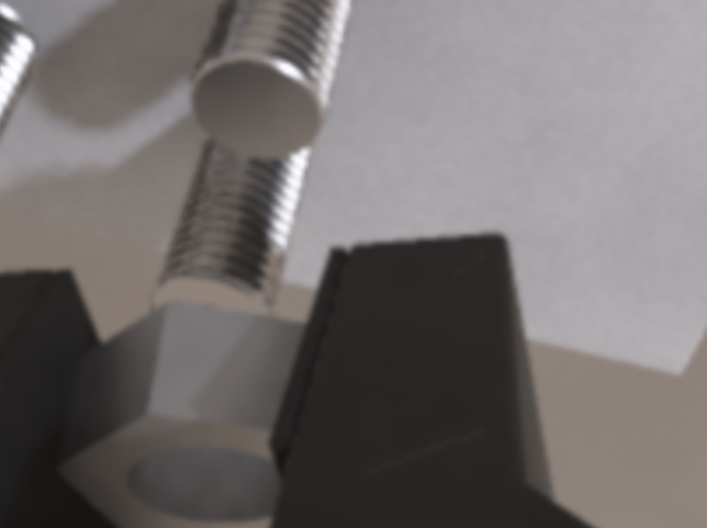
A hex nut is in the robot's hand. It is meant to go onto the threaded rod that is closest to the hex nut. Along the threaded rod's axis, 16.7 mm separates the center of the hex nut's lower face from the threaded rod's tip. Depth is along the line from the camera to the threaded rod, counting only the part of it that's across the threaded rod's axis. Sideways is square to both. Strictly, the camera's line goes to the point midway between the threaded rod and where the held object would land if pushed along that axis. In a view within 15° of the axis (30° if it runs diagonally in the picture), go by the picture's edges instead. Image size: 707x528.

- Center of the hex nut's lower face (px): (230, 374)
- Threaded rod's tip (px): (256, 110)
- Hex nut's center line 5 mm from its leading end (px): (218, 455)
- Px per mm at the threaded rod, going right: 18.1
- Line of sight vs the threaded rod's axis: 39°
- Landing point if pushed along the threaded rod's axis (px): (281, 177)
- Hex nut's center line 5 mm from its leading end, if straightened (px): (212, 446)

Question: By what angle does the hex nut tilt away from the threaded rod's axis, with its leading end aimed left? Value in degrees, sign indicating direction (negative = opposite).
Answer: 5

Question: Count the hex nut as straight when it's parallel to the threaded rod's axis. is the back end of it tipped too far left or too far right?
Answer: right

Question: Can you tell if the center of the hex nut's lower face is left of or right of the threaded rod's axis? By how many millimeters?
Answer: Right, 2 mm

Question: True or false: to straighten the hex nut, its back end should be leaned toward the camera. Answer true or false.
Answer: true

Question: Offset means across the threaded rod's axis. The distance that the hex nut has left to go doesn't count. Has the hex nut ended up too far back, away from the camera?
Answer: Yes

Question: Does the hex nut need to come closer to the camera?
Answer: Yes.
